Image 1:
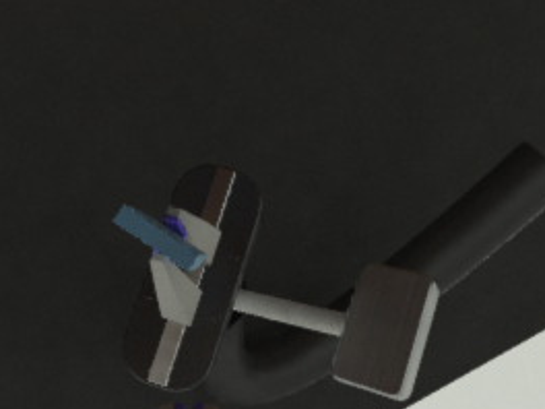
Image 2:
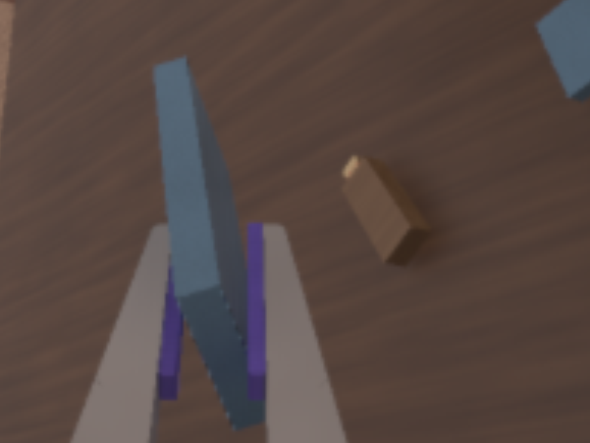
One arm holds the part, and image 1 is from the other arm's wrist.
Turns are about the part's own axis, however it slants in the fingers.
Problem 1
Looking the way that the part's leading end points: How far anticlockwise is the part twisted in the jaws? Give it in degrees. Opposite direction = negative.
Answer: 16
